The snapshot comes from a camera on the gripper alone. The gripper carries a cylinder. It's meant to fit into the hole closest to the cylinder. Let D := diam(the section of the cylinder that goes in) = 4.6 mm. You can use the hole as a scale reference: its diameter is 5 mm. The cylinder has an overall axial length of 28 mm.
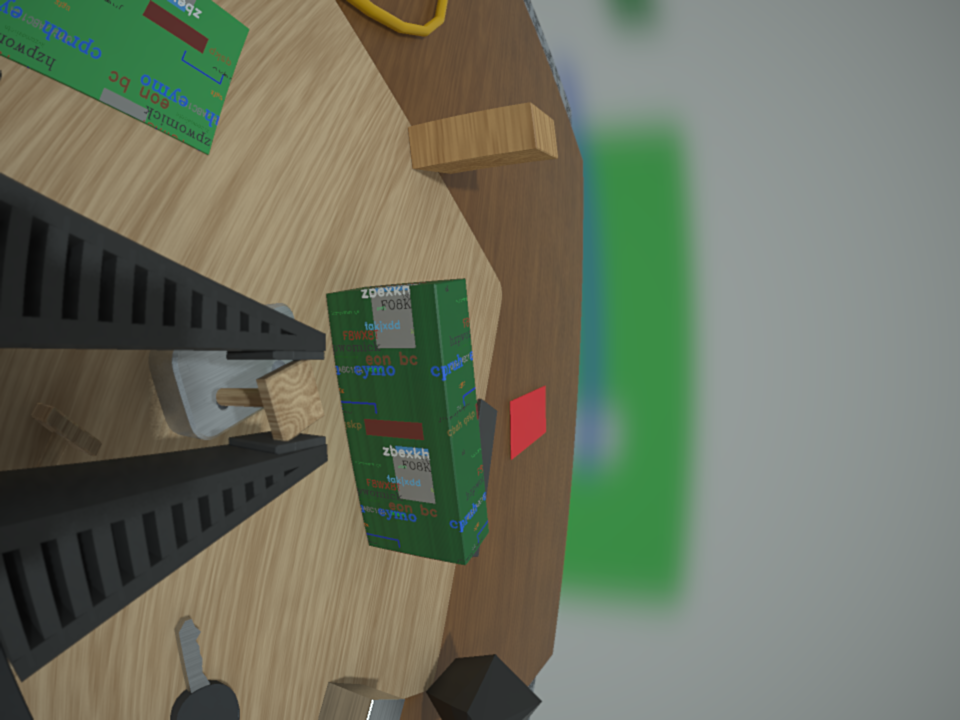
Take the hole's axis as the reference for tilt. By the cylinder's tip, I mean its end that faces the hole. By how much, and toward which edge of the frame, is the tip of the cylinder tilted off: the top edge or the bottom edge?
2° toward the bottom edge
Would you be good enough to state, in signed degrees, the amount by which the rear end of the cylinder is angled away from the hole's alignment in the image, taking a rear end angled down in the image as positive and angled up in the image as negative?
-2°
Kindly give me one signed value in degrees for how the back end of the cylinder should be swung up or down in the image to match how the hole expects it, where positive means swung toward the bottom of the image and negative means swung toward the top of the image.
+2°
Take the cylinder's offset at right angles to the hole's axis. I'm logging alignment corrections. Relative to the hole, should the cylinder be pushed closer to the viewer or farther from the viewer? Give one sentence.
It should be pushed farther from the viewer.
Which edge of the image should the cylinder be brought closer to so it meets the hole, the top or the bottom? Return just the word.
bottom
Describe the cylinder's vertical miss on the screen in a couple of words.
Too far up
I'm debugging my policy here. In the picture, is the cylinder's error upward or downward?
Upward
